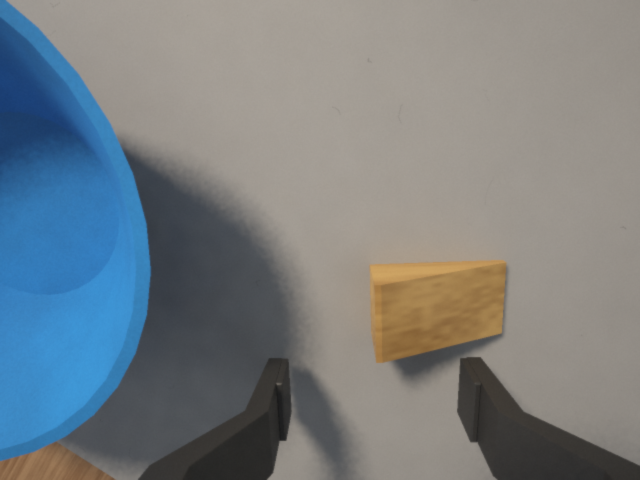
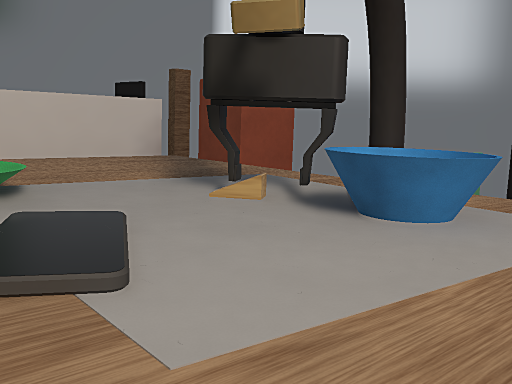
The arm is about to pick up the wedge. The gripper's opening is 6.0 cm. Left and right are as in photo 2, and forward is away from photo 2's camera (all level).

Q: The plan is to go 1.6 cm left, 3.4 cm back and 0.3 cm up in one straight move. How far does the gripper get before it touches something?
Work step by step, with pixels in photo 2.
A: Path of the gripper's tip: (269, 182) to (252, 183)
Height above the table: 1.1 cm to 1.4 cm
Nothing is in the way.
Answer: All the way
